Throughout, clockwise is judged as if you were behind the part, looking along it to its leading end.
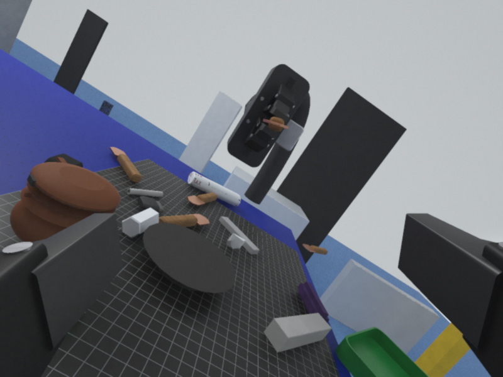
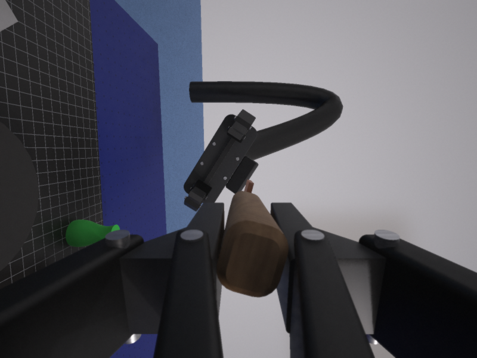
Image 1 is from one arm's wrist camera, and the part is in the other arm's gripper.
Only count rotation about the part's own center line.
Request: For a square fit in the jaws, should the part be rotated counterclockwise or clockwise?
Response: Counterclockwise
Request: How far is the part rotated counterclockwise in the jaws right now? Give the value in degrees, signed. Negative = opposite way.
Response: -15.5
